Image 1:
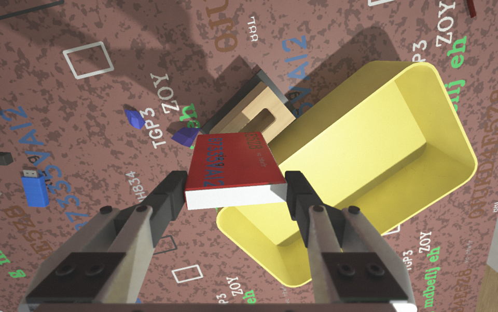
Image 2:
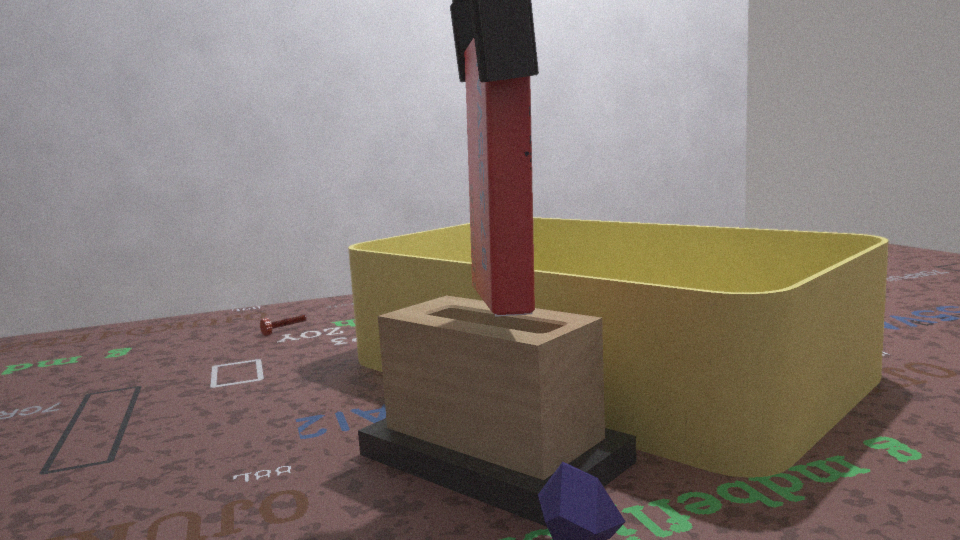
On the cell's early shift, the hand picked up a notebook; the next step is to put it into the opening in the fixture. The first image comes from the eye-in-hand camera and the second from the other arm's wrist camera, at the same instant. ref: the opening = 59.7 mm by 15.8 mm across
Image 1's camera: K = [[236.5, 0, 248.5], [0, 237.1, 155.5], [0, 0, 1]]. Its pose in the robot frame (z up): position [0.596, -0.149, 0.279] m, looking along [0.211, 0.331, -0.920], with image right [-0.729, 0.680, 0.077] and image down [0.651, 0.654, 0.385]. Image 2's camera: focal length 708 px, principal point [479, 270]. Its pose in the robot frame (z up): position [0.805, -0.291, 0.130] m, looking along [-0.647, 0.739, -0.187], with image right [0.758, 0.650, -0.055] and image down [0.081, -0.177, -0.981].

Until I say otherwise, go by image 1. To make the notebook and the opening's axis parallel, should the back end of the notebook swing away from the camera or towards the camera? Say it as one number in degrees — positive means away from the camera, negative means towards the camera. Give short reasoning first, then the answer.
If it were straight, the notebook would be seen about 19° from end-on
It's seen about 21° from end-on
Its back end leans 21 - 19 = 2° away from the camera, so its tip points towards the camera
Answer: -2

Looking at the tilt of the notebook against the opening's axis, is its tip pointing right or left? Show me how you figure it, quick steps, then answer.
Tip at [229, 139]
50 mm back along its center line: [232, 163]
If it were straight, that would be at [230, 162]
The difference has a component of 2.6 px right
At about 1.37 px/mm, that's 2.6 / 1.37 = 1.9 mm
Its back end leans asin(1.9 / 50) = 2° that way, so its tip points left
Answer: Left

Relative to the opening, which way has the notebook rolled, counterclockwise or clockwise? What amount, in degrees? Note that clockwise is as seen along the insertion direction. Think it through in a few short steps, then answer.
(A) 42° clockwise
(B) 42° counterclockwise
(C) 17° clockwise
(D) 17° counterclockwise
Across its tip, its midline runs from [198, 141] to [260, 138]
Matched to the opening, that would run from [208, 160] to [252, 118]
So it's rolled about 42° clockwise
Answer: A

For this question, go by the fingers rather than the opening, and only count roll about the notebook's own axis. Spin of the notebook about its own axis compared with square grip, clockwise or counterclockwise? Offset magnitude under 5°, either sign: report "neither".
neither

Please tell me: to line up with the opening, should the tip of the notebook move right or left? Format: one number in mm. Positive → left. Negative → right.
-17.8

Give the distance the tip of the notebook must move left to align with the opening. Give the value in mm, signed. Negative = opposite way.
-17.8

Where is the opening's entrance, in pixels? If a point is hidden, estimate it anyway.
[248, 134]

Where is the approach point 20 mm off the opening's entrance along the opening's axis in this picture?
[249, 141]

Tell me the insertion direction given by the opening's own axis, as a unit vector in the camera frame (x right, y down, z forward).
[-0.08, -0.38, 0.92]

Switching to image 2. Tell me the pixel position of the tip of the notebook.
[500, 299]

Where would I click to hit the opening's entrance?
[492, 317]

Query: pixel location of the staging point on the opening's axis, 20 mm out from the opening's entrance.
[489, 267]

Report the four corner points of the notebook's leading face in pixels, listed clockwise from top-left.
[474, 287], [504, 286], [532, 314], [495, 316]

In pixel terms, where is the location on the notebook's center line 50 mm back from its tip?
[496, 160]

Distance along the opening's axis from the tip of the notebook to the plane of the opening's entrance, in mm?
11.2 mm

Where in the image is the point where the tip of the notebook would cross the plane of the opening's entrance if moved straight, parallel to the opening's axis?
[501, 329]

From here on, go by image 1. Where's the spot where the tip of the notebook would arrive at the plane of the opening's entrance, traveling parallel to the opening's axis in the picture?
[229, 136]

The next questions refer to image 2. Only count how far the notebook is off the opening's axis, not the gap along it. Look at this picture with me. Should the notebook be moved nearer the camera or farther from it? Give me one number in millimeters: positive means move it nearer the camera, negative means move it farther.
-17.4 mm
